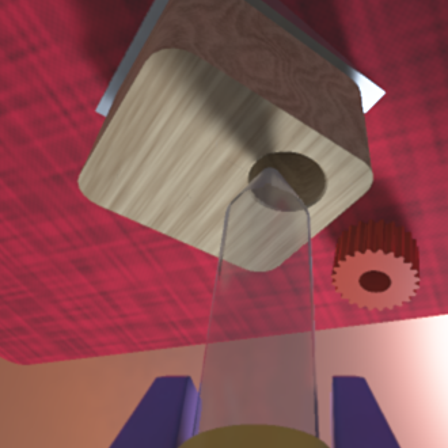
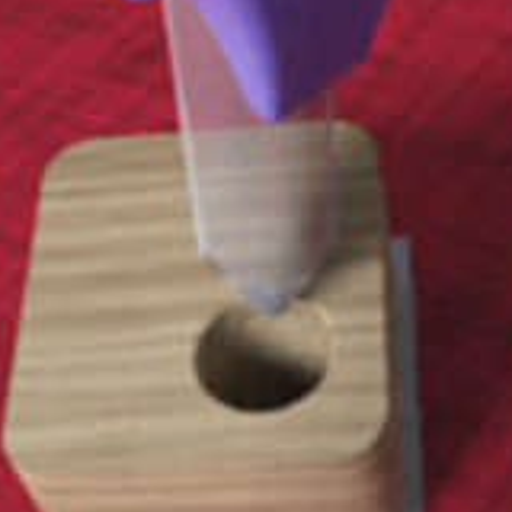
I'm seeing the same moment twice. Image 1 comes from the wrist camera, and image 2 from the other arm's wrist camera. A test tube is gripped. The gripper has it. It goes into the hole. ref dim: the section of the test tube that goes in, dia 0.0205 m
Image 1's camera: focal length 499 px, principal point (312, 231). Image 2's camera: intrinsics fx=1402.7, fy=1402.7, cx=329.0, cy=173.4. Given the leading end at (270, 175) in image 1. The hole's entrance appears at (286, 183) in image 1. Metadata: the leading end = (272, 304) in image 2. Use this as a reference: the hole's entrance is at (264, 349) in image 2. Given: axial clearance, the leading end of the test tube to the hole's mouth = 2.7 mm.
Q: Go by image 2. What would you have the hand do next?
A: Swing the test tube's back end 5.8° to the left, pivoting on its leading end. Shift the test tube 3.2 mm to the left and 6.0 mm toward the viewer. Then slide it straight in.
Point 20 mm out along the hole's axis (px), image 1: (284, 237)
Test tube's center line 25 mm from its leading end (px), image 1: (266, 239)
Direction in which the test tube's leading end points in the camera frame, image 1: [-0.03, -0.68, 0.74]
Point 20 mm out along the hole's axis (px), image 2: (243, 276)
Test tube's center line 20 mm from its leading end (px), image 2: (266, 223)
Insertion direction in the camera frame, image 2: [0.11, 0.63, 0.77]
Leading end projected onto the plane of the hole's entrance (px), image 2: (275, 313)
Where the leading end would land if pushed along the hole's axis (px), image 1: (270, 168)
